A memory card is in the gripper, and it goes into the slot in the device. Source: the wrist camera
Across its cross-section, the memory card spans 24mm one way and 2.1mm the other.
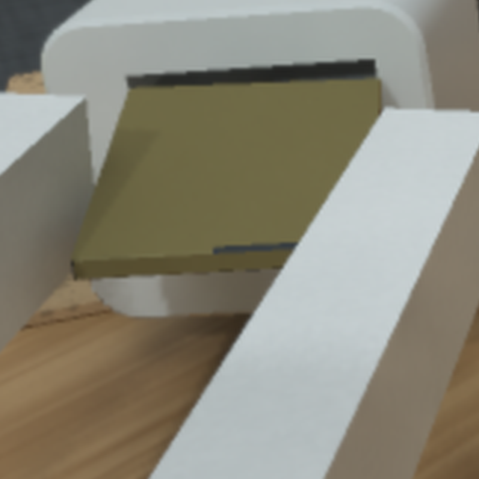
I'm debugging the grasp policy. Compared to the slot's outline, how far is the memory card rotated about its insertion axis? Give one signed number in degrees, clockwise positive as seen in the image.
6°

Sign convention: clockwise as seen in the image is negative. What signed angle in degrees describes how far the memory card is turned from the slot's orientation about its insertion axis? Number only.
-6

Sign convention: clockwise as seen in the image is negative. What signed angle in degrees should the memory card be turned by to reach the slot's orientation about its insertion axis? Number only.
6

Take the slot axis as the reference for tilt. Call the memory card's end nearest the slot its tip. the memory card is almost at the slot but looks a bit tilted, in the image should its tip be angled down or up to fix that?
its tip should be angled down.

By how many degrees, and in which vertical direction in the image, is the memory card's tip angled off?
5° up

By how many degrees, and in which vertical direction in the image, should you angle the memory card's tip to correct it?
5° down

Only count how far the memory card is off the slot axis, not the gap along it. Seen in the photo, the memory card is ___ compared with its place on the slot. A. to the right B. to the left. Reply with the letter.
A

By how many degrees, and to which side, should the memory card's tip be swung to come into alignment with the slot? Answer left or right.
11 degrees, right

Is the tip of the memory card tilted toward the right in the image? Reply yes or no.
no

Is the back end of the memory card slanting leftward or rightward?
It slants rightward.
